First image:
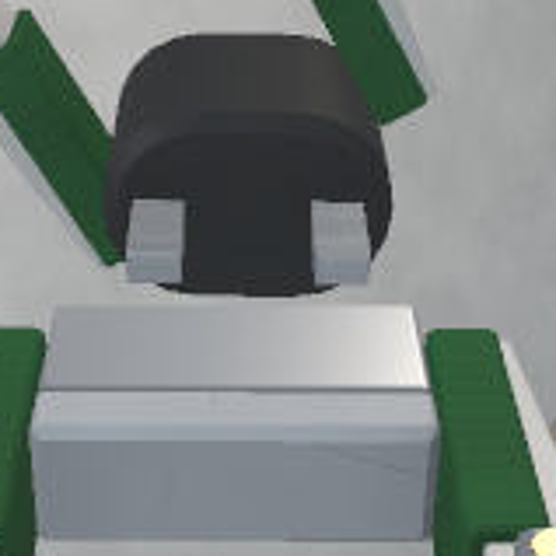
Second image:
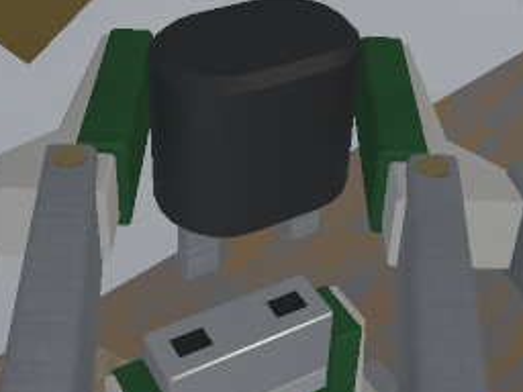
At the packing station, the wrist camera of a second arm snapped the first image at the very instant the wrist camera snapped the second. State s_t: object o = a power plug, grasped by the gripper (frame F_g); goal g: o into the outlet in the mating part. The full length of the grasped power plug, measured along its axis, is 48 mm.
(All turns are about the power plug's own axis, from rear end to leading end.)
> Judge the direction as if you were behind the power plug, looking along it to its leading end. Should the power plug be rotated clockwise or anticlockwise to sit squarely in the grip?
clockwise

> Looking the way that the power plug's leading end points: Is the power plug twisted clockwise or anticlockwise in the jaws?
anticlockwise

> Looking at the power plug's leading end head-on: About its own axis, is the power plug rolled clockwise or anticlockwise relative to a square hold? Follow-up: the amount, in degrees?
clockwise, 30°

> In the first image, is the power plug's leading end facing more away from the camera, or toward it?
toward
